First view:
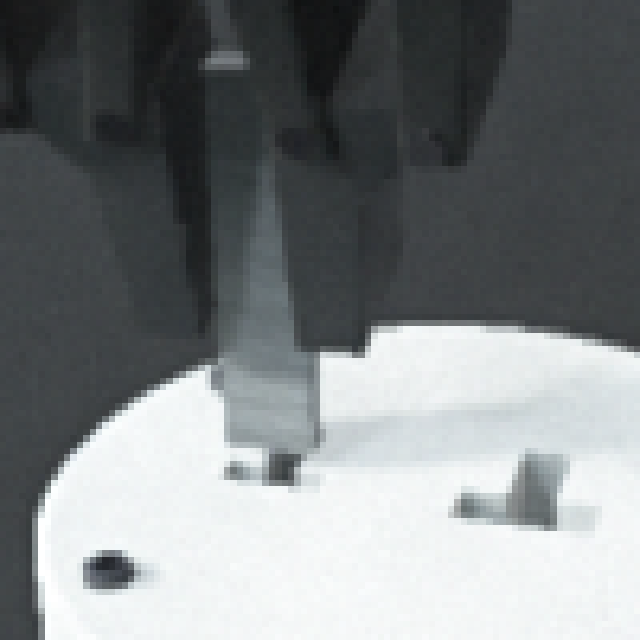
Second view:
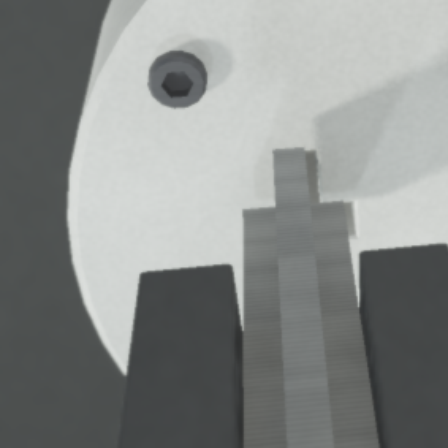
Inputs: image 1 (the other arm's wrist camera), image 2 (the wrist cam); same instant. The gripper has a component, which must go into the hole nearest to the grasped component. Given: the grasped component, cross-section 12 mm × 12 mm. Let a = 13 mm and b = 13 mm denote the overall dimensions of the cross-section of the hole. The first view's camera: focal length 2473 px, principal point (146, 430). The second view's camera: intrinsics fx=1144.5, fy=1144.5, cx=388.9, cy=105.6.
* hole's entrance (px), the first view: (284, 459)
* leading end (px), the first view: (282, 428)
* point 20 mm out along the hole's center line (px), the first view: (278, 324)
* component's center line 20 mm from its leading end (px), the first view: (275, 292)
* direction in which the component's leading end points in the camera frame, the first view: [0.07, 0.87, 0.49]
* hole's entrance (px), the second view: (301, 198)
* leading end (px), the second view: (292, 191)
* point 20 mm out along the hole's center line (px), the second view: (311, 301)
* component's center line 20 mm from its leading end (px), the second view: (299, 296)
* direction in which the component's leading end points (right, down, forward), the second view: [-0.11, -0.48, 0.87]
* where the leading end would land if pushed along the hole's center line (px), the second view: (290, 178)
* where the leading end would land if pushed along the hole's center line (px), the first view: (282, 447)
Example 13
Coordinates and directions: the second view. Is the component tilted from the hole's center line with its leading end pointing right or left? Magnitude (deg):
0°
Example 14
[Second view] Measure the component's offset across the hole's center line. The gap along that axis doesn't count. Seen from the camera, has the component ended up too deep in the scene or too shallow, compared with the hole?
Too shallow
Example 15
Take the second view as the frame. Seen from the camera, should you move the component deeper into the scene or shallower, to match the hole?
Deeper
